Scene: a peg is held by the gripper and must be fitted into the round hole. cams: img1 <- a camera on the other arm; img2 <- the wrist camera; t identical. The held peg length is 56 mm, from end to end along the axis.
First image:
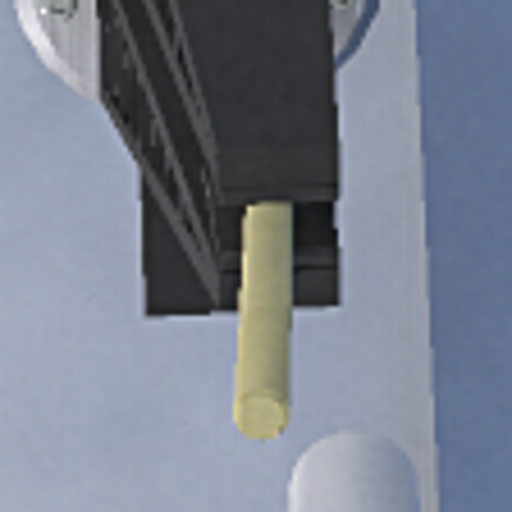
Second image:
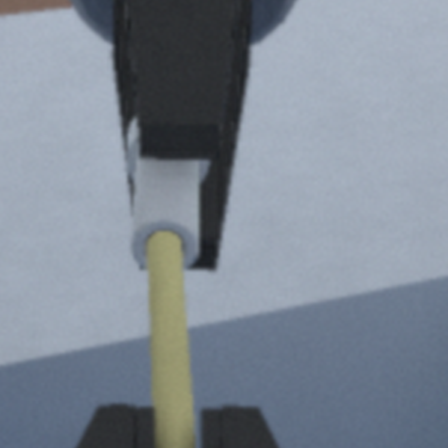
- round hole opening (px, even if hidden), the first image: [354, 485]
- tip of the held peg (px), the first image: [261, 416]
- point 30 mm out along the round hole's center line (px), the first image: [354, 305]
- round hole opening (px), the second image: [165, 248]
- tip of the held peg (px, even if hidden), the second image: [163, 243]
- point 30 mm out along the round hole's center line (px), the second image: [161, 384]
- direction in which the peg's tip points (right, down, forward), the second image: [-0.03, -0.42, 0.91]
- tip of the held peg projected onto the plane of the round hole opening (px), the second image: [165, 202]
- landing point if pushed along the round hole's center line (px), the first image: [256, 485]
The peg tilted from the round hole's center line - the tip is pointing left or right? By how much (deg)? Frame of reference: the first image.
right, 1°
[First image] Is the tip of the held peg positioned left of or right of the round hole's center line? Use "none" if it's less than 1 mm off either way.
left
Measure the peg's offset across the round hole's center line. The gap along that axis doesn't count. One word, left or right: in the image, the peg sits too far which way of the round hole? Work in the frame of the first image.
left
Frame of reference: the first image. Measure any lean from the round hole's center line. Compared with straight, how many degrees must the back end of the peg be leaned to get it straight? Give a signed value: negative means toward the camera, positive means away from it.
-3°
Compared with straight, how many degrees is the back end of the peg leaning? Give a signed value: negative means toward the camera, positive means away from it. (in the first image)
+3°
